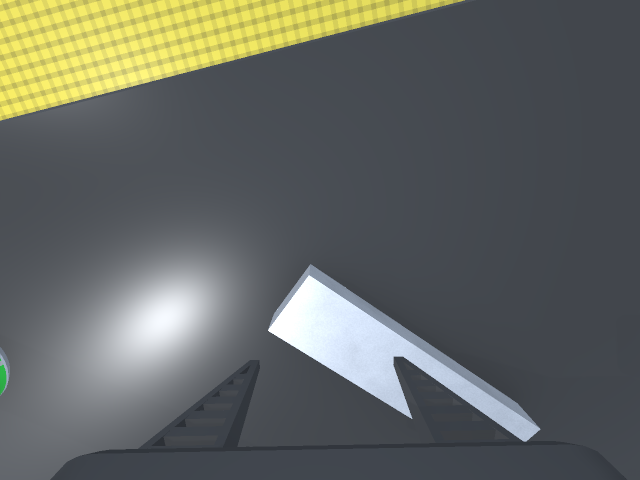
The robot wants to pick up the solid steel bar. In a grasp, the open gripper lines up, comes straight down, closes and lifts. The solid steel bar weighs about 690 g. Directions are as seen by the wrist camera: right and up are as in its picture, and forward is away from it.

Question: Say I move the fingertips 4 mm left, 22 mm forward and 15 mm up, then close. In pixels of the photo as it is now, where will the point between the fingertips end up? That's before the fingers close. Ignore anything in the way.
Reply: [317, 312]

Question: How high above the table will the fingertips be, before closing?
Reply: 7 mm

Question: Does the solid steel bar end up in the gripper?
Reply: No
